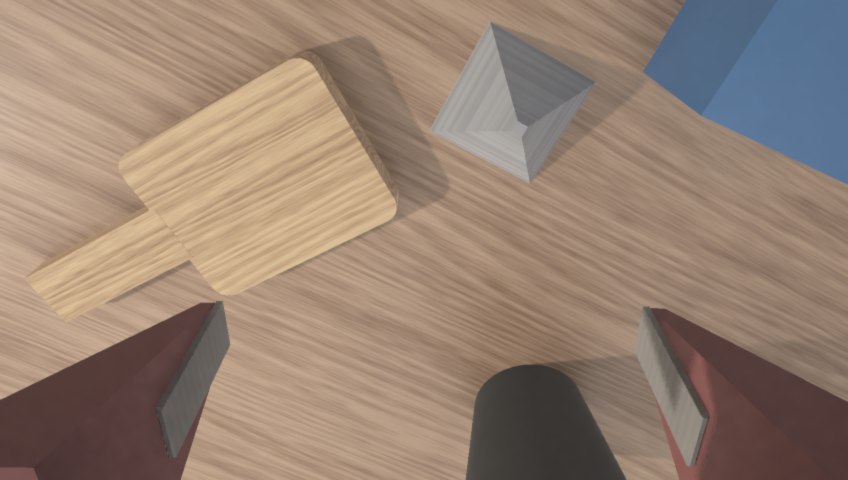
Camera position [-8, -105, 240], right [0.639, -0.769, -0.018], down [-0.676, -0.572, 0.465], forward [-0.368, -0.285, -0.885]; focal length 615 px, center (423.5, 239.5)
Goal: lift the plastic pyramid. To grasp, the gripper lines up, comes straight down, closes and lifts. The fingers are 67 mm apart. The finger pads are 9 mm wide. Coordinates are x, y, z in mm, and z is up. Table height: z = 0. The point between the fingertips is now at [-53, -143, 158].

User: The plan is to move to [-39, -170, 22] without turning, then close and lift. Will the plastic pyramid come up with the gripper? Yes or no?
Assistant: No
